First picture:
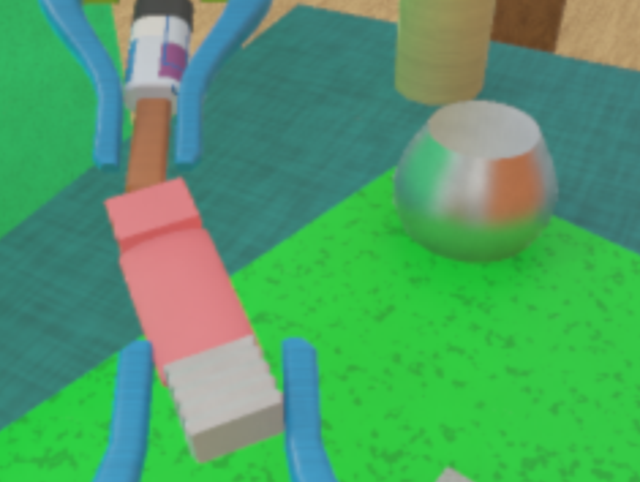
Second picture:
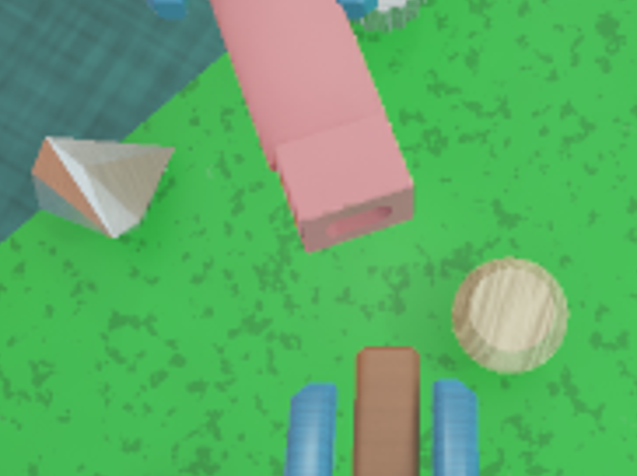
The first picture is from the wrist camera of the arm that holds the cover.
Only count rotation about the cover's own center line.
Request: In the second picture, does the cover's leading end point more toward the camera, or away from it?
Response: Toward
